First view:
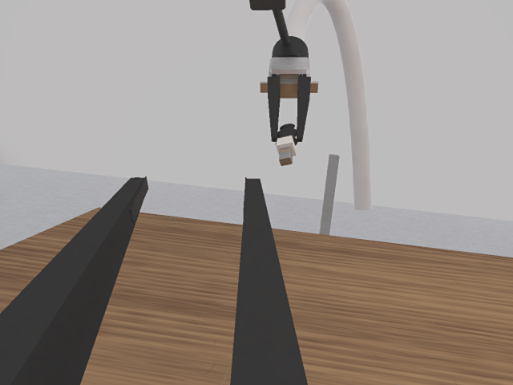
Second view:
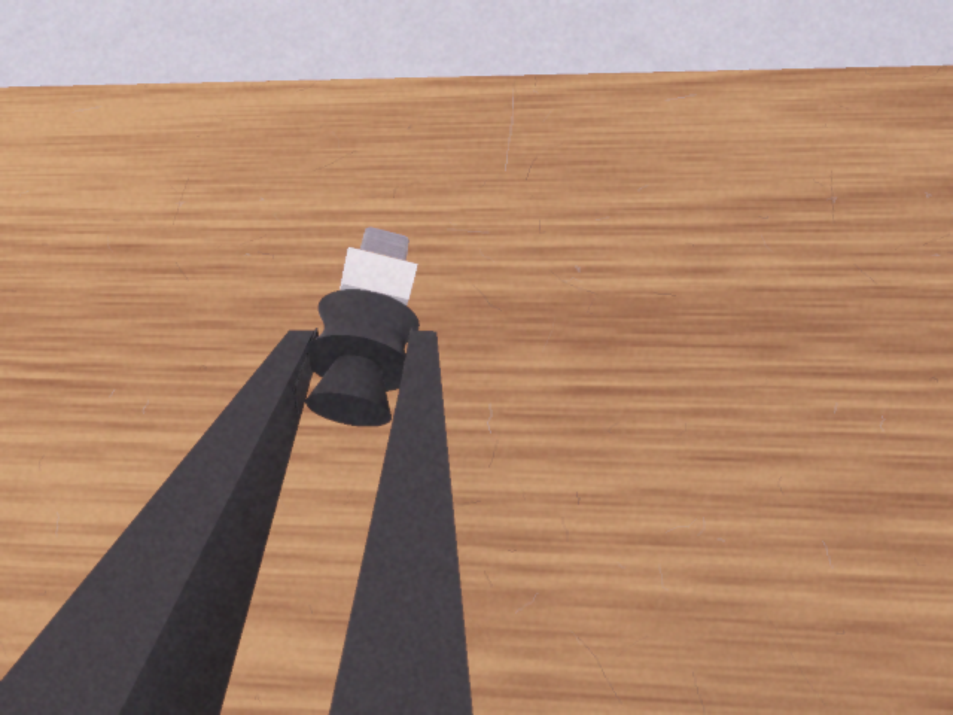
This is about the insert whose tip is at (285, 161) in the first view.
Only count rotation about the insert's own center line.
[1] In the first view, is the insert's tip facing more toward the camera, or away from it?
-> toward
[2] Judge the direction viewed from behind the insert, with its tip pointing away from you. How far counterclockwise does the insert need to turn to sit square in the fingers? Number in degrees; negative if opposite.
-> 16
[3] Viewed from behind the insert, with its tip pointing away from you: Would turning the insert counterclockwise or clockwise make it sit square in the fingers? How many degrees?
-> 16° counterclockwise
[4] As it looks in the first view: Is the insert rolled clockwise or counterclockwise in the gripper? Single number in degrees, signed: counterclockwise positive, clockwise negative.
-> 16
